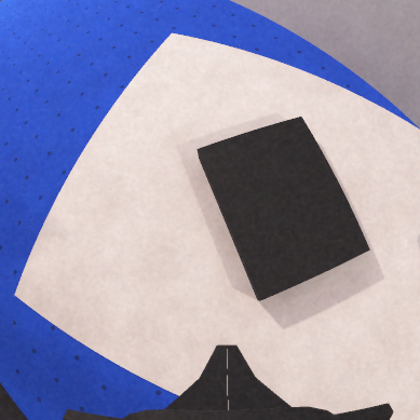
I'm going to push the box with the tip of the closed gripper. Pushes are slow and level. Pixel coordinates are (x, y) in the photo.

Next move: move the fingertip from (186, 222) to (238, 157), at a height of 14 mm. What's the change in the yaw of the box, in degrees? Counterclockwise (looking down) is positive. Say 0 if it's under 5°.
-24
